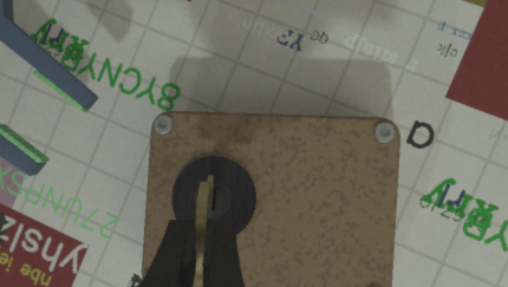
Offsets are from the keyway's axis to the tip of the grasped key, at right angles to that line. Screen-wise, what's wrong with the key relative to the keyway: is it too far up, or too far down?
It's too far up on the screen.

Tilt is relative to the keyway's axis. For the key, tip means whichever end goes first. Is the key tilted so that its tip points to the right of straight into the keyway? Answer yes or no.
no

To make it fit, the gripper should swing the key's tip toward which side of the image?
Right

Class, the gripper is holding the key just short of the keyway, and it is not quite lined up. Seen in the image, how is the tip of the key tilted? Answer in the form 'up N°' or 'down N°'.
up 26°

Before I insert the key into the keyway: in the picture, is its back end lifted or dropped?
Dropped

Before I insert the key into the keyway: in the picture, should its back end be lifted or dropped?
Lifted
